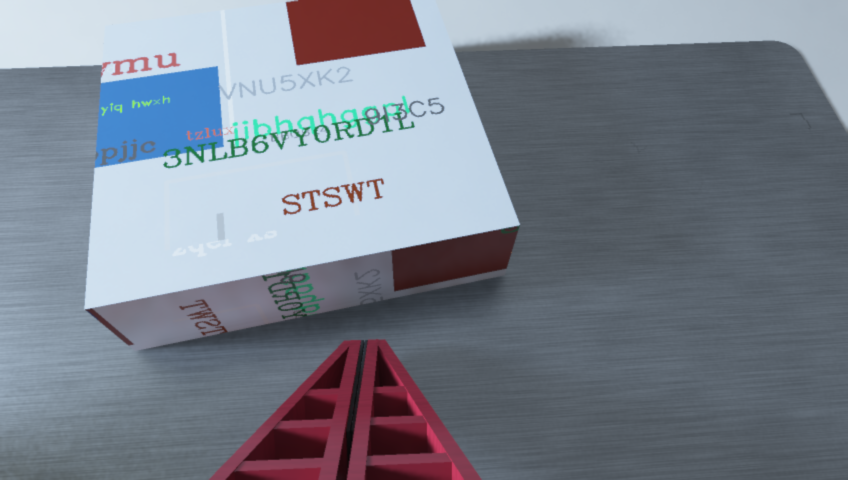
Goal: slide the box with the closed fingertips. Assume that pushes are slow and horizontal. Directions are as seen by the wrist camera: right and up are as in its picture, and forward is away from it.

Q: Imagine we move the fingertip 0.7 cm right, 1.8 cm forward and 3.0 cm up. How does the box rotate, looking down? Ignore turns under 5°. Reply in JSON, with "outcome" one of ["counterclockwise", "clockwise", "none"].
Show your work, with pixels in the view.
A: The push goes from (365, 363) to (396, 241).
In the view, it goes mostly up.
The center of mass is at (298, 146). Projected to the push's height, it's at (303, 164).
The push's line passes right of the center of mass.
Pushing up, right of the center of mass, turns it counterclockwise.
Answer: {"outcome": "counterclockwise"}
